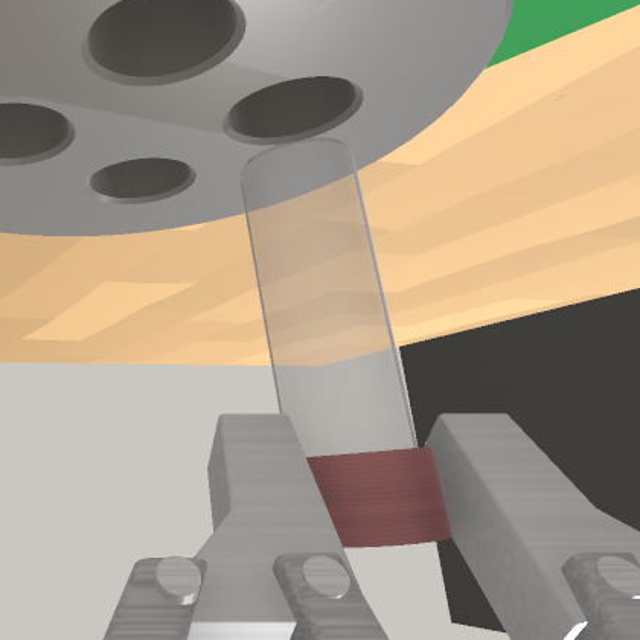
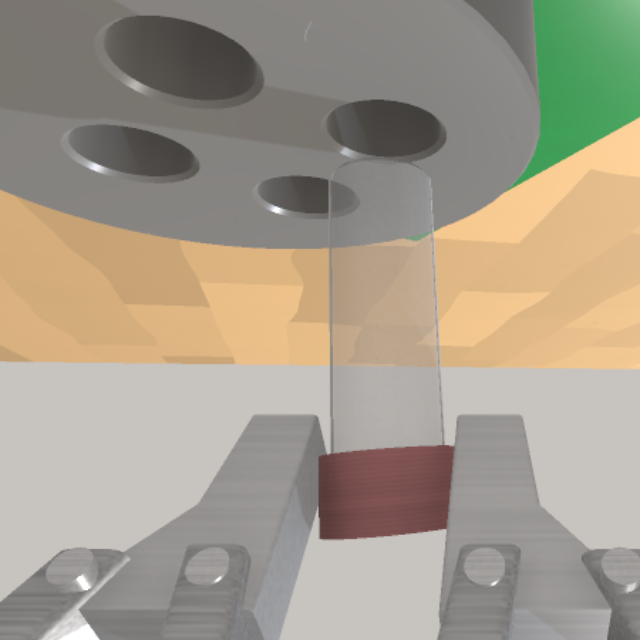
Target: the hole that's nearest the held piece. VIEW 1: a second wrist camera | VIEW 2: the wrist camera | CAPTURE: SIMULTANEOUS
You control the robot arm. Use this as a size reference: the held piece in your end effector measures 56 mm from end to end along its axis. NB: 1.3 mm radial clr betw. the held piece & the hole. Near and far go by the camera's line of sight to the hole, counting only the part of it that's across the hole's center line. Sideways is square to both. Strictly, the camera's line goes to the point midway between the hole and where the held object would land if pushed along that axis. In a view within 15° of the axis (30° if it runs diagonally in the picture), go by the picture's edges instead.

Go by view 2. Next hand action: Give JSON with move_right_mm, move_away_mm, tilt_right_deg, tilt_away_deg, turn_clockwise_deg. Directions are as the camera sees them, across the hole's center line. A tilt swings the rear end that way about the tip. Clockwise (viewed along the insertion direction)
{"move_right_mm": 0.6, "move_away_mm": -0.4, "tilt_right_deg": -2, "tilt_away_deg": 0, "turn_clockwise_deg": 0}
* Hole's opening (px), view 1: (290, 113)
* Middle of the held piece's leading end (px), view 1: (293, 160)
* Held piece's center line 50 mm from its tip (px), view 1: (358, 491)
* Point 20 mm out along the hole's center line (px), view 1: (310, 231)
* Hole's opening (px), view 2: (384, 134)
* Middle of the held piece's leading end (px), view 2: (380, 178)
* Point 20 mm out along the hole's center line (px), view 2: (383, 244)
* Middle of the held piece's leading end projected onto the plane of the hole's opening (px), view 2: (380, 135)
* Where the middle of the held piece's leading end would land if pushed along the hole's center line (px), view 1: (285, 114)
